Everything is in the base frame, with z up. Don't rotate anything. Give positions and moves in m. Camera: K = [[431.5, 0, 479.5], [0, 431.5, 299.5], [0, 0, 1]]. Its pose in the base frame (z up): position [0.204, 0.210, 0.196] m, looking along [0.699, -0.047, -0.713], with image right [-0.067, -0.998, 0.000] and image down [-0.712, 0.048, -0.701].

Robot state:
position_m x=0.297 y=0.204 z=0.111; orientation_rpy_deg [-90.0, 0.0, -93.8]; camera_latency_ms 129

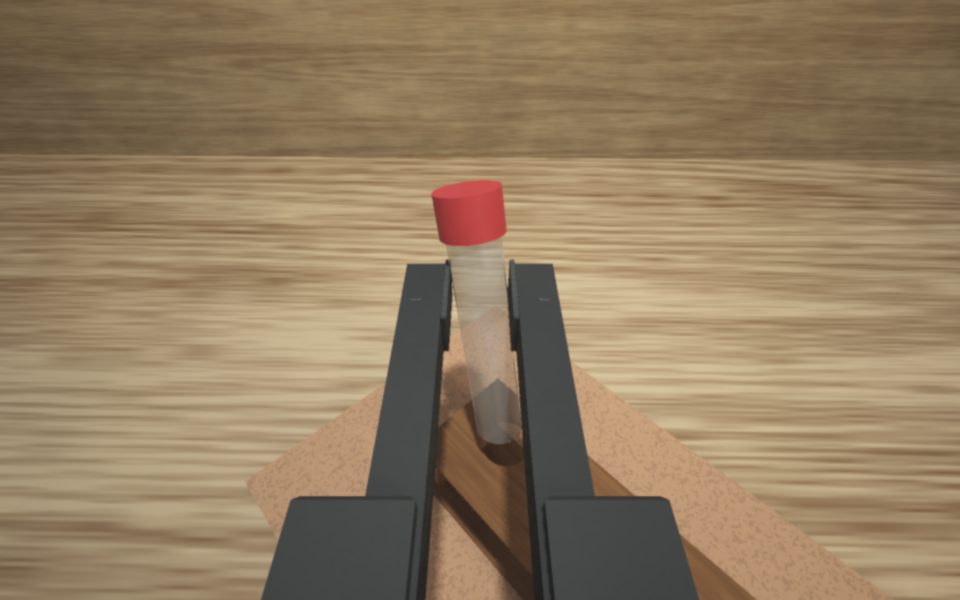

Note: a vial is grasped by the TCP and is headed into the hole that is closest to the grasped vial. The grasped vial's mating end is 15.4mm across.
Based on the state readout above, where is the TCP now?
x=0.297 y=0.204 z=0.111
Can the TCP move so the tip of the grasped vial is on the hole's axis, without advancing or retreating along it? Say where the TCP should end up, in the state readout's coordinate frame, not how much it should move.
x=0.297 y=0.202 z=0.111
